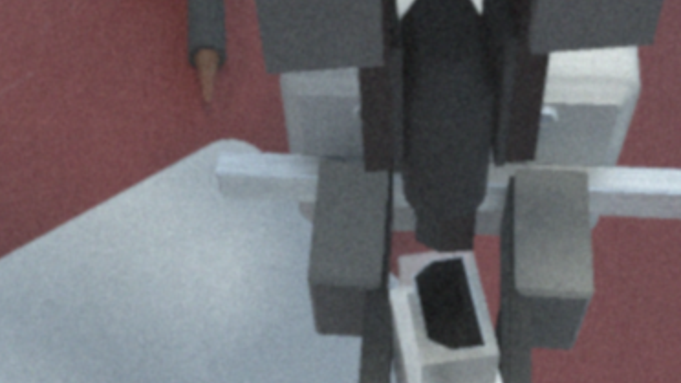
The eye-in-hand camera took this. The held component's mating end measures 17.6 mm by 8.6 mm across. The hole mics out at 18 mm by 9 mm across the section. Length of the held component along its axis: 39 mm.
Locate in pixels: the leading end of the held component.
[439, 208]
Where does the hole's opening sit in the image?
[447, 303]
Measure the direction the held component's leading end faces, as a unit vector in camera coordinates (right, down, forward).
[0.10, 0.60, 0.80]
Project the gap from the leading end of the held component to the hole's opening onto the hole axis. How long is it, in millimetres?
18 mm
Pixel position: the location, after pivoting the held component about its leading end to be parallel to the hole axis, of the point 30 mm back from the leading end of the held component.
[443, 73]
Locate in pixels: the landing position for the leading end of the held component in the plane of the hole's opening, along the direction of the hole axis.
[437, 273]
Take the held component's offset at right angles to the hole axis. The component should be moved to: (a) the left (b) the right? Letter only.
b
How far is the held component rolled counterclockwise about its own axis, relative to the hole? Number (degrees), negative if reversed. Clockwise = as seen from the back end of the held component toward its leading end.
-6
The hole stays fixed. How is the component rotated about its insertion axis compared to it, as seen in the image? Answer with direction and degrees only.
clockwise 6 degrees
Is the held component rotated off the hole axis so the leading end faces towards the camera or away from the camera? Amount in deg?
0°
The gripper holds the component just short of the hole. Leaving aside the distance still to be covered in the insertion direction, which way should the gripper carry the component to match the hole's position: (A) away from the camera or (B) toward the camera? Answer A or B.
B
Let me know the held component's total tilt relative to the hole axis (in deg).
0°
